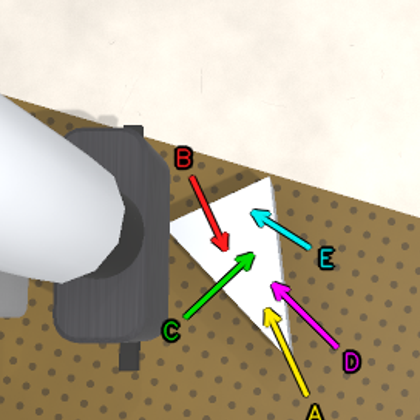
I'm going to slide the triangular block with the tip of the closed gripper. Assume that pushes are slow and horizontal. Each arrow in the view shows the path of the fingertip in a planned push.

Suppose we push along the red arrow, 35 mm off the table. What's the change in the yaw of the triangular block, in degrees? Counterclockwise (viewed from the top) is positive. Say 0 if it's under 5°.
10
